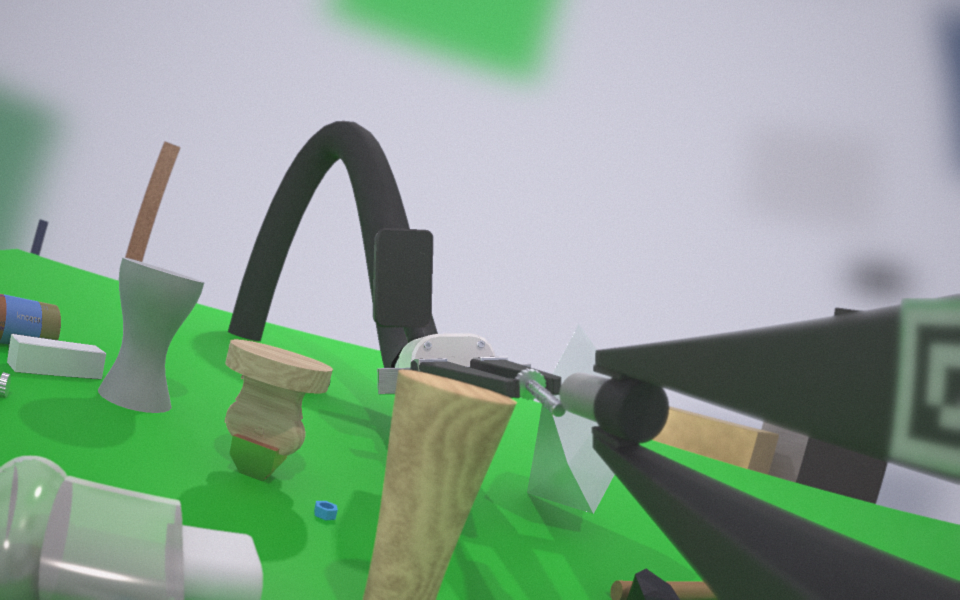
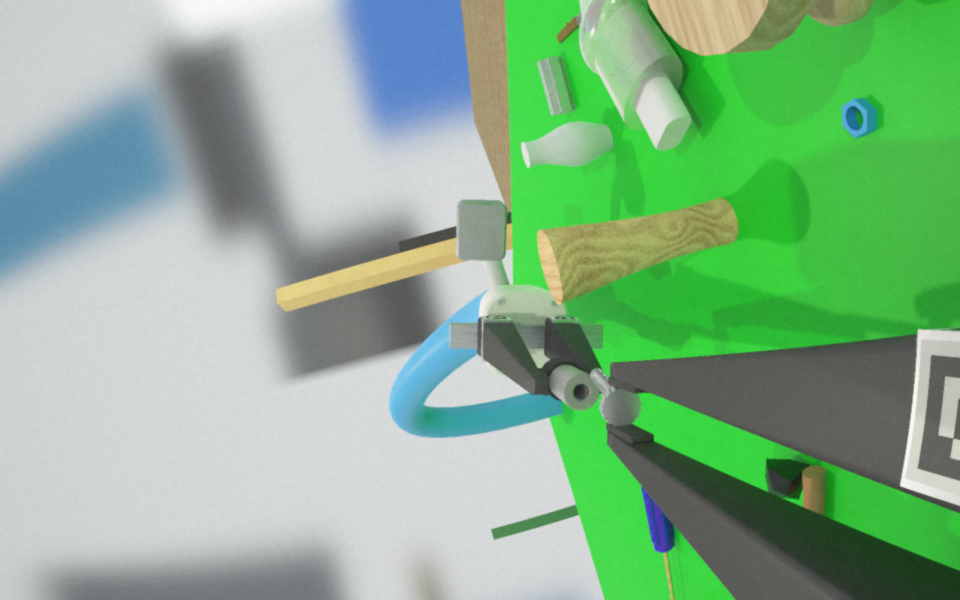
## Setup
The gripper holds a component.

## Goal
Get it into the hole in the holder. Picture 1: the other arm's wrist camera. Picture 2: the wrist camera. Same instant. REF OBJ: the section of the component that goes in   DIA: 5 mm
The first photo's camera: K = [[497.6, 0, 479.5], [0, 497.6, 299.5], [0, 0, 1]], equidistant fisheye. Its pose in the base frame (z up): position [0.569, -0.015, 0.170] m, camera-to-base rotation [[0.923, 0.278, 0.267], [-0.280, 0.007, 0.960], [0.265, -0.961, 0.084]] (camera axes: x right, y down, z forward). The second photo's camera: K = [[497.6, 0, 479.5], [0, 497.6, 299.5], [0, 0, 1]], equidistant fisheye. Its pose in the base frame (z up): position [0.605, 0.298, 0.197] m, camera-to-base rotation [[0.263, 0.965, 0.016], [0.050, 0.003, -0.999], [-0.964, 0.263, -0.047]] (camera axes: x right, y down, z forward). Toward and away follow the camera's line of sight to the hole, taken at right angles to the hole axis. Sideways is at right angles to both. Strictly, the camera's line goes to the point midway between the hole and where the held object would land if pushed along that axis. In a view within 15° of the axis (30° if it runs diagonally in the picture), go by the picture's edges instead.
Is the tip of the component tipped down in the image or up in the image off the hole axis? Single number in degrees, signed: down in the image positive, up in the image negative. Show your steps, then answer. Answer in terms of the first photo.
Tip at [559, 410]
30 mm back along its center line: [533, 387]
If it were straight, that would be at [524, 396]
The difference has a component of 11.2 px up in the image
At about 2.64 px/mm, that's 11.2 / 2.64 = 4.2 mm
Its back end leans asin(4.2 / 30) = 8° that way, so its tip points down in the image
=> +8
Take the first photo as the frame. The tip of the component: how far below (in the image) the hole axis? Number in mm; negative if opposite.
+7.2
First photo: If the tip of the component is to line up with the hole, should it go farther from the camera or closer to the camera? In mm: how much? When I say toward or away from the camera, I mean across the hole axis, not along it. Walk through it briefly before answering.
The first photo: tip at [559, 410], hole at [577, 393]
The second photo: tip at [597, 374], hole at [581, 392]
Let g be the gap along the axis, d the offset away from the first photo's camera, and s the offset downward in the first photo
s ≈ 7.2 mm
In the first photo it looks 4.0 mm out along the axis: 0.49 g - 0.87 d + 0.04 s = 4.0
In the second photo it looks 1.2 mm out along the axis: 0.33 g + 0.76 d + 0.56 s = 1.2
Solving: g = 0.5 mm, d = -4.0 mm
=> farther, 4.0 mm
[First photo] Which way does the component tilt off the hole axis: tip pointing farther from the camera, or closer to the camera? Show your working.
Tip at [559, 410]
30 mm back along its center line: [533, 387]
If it were straight, that would be at [524, 396]
The difference has a component of 5.0 px farther from the camera
At about 2.41 px/mm, that's 5.0 / 2.41 = 2.1 mm
Its back end leans asin(2.1 / 30) = 4° that way, so its tip points closer to the camera
=> closer
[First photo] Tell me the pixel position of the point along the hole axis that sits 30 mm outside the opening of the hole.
[540, 382]
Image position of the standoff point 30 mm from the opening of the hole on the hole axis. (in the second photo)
[609, 409]
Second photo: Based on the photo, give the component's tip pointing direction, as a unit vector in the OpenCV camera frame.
[0.03, -0.11, 0.99]
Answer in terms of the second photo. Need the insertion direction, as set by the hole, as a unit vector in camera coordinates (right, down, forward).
[-0.07, 0.00, 1.00]
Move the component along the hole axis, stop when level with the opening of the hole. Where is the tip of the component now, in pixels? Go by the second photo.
[596, 374]
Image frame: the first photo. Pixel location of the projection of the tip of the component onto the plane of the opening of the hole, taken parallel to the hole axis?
[560, 410]
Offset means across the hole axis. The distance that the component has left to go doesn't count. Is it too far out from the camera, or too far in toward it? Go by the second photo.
Too far out from the camera, 1.6 mm.
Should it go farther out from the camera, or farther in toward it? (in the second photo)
Farther in toward the camera, 1.6 mm.
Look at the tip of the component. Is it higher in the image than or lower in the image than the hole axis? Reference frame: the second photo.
higher
